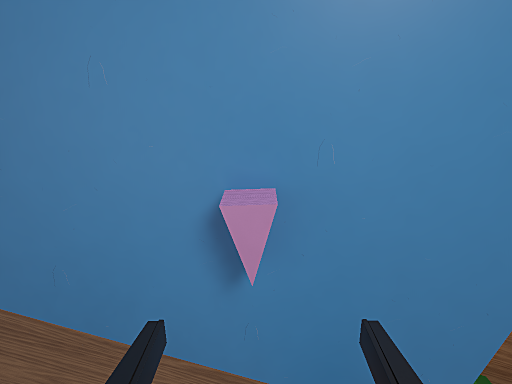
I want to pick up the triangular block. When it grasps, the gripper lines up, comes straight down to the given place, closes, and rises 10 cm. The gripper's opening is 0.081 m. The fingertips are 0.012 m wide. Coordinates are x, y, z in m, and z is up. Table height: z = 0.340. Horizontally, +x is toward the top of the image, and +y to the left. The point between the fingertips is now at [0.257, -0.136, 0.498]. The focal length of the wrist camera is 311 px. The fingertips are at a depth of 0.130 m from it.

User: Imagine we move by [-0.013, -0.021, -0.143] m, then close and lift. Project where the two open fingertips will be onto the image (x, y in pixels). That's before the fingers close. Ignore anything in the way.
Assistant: [238, 223] and [332, 222]

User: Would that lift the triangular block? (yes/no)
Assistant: no

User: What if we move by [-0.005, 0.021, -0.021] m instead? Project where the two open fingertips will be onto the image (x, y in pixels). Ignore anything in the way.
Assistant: [135, 307] and [301, 307]

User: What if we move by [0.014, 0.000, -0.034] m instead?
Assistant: [182, 260] and [342, 259]
